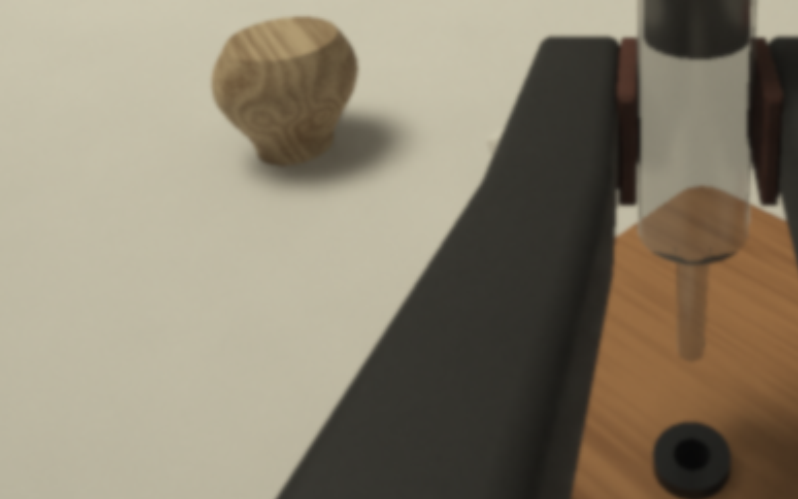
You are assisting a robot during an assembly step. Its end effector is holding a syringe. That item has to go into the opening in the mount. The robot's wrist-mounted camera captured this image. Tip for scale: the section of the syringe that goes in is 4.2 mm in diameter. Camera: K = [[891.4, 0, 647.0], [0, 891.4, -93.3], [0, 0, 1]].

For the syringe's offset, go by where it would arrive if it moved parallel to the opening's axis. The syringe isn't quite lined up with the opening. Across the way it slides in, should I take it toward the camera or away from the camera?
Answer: toward
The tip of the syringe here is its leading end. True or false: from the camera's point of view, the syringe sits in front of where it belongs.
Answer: False
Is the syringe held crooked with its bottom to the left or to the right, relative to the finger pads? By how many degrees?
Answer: 0.0°
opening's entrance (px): (691, 454)
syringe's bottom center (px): (691, 351)
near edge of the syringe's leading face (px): (690, 361)
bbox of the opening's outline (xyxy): [673, 438, 710, 470]
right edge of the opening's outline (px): (710, 455)
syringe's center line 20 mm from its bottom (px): (693, 213)
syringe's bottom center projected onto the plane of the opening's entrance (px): (690, 407)
